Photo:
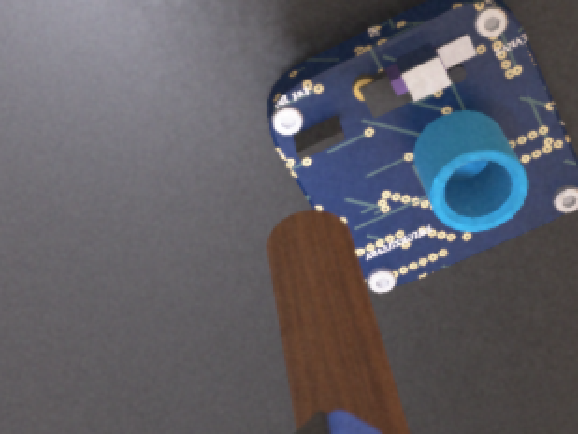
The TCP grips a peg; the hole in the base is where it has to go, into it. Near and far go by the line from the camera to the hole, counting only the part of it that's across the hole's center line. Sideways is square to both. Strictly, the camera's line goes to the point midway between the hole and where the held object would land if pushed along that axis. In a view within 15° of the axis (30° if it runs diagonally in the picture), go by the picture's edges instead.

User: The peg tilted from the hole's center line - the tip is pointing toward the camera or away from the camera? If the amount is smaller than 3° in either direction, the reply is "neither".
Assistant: neither
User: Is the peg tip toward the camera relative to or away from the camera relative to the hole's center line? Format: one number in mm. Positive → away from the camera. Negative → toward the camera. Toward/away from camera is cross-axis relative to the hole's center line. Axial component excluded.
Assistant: -27.2
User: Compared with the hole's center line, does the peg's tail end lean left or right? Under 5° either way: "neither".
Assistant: neither
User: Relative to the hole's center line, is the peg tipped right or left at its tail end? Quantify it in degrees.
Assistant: Right, 1°
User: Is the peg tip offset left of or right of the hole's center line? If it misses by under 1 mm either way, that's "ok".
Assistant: Left
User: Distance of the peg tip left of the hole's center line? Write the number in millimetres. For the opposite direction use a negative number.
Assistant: 31.0
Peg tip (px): (309, 244)
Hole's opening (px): (479, 192)
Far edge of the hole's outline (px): (487, 219)
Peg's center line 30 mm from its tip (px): (342, 389)
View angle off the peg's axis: 39°
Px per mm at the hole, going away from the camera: 4.0
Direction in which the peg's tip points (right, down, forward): [-0.07, -0.50, 0.86]
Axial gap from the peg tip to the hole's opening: 34.7 mm
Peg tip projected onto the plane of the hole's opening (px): (288, 133)
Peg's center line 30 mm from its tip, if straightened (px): (335, 385)
